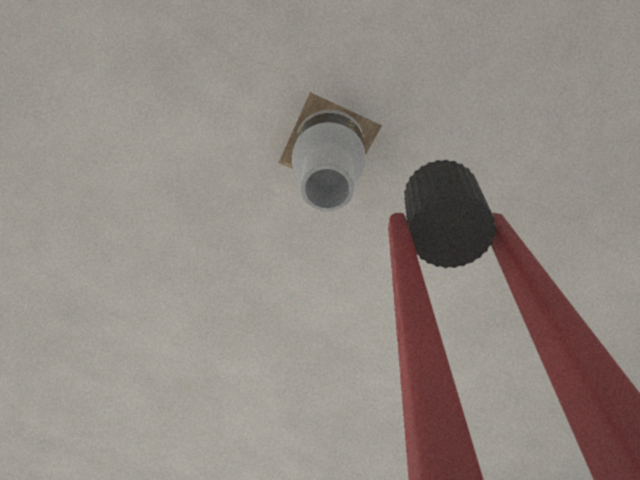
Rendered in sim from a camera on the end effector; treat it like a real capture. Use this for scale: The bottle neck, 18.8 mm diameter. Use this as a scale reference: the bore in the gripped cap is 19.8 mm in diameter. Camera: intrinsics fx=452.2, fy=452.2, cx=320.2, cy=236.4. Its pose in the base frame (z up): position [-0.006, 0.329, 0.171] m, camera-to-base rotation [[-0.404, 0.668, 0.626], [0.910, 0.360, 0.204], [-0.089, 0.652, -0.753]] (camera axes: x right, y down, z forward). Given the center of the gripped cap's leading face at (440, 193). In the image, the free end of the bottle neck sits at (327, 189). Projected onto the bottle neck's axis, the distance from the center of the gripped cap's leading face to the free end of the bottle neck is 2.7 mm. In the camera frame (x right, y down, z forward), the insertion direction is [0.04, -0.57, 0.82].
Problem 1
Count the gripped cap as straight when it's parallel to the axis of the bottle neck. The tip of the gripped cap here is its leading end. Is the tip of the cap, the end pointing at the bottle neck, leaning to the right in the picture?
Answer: Yes
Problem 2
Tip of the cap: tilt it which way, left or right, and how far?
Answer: 3° to the left
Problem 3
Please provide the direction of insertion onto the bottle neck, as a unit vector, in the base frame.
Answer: [0.12, 0.00, -0.99]
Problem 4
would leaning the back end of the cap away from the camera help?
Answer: yes
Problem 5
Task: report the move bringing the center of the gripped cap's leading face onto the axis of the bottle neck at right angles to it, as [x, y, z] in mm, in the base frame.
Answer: [16.3, -34.8, 1.9]
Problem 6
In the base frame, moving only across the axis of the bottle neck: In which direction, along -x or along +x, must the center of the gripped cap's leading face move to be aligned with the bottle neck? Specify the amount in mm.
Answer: +x, 16 mm
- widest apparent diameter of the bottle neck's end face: 54 px
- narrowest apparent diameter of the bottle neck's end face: 48 px
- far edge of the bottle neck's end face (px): (332, 211)
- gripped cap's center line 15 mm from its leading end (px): (446, 214)
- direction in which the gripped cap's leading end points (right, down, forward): [0.11, -0.50, 0.86]
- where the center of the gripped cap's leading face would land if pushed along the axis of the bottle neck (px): (439, 189)
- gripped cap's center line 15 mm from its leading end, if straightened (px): (449, 217)
